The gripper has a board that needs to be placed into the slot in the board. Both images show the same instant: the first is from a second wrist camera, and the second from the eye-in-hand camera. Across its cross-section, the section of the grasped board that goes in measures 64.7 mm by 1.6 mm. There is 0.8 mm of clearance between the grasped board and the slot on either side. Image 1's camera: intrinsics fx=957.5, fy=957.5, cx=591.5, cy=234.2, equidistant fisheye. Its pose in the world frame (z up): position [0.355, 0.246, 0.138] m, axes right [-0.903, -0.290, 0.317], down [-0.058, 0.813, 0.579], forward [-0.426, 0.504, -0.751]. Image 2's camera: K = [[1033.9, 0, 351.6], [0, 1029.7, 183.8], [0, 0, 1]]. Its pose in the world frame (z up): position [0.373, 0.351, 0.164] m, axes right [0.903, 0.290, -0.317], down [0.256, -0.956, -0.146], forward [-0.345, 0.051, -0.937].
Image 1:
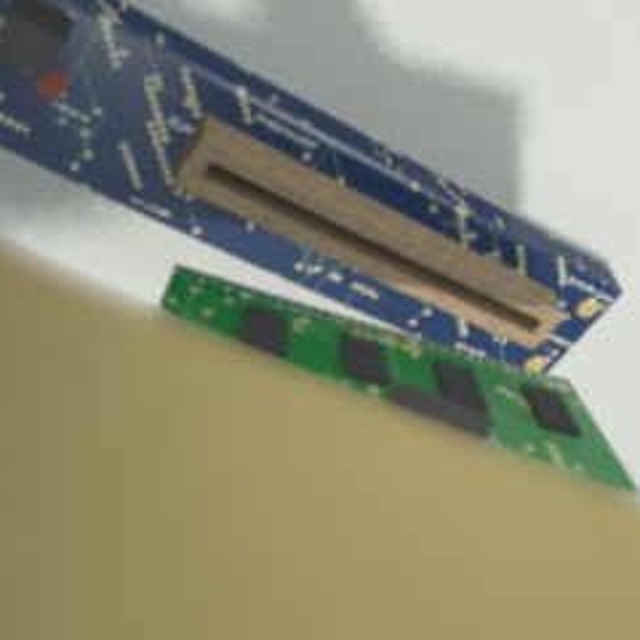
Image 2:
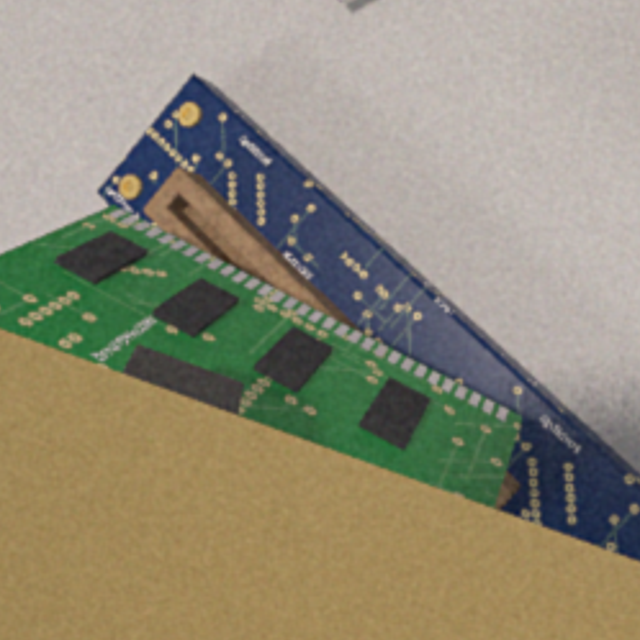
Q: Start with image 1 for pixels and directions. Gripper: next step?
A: Swing the board's tail end 20° to the far side, pivoting on its leading end. Turn it 13° clockwise, as seen from its tail end. Shift the board 4.1 mm right and 3.7 mm to the near side. Then push it straight in.
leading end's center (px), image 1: [377, 329]
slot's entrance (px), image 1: [386, 257]
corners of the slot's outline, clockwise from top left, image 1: [211, 162], [543, 322], [532, 334], [200, 178]
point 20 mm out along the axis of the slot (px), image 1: [408, 340]
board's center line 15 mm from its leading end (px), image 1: [385, 370]
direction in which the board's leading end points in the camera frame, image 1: [-0.28, -0.28, 0.92]
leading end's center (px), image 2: [308, 311]
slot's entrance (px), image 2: [312, 339]
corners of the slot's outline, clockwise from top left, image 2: [178, 192], [482, 492], [467, 508], [165, 207]
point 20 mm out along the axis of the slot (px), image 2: [259, 338]
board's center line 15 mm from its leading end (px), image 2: [270, 348]
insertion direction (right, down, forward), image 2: [0.32, 0.15, 0.94]
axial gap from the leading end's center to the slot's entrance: 12.1 mm
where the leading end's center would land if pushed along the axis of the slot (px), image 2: [337, 313]
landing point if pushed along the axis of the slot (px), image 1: [366, 281]

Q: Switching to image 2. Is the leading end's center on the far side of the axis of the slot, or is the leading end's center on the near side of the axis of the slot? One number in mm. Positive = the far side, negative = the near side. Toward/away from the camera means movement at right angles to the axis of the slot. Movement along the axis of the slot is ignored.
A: -3.7

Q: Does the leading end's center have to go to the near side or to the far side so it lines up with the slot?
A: far side

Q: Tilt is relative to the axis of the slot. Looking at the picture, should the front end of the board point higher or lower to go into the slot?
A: lower

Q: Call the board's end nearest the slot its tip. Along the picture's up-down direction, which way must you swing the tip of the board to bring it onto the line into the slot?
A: Downward
